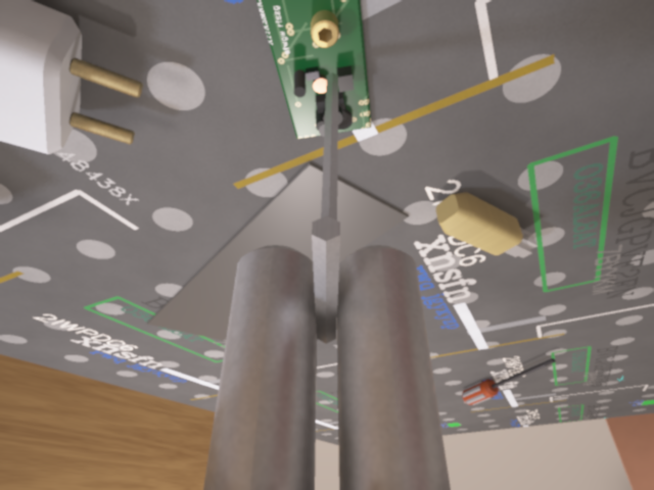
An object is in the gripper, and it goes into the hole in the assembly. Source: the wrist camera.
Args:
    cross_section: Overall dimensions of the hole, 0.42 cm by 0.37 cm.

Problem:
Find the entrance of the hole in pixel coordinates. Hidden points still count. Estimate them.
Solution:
(325, 35)

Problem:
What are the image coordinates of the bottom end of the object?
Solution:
(332, 78)

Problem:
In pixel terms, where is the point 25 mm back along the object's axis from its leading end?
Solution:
(331, 135)

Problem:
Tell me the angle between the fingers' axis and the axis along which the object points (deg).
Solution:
2°

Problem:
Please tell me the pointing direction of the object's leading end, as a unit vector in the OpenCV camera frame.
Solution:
[0.02, -0.80, 0.60]

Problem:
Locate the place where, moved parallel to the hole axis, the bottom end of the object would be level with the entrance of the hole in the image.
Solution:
(332, 72)

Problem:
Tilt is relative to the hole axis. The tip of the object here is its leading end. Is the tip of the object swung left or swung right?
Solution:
It's swung right.

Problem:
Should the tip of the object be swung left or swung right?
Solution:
It should be swung left.

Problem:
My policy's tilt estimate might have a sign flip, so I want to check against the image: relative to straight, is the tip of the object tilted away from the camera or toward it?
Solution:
The tip is tilted away from the camera.

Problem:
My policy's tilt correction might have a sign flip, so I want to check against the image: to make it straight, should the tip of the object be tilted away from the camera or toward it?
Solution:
The tip should be tilted toward the camera.

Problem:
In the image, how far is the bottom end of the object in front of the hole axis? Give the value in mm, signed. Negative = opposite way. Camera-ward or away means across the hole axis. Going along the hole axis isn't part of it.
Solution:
-10.7

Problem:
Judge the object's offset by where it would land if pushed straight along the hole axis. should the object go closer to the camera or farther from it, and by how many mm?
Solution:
closer to the camera, 10.7 mm
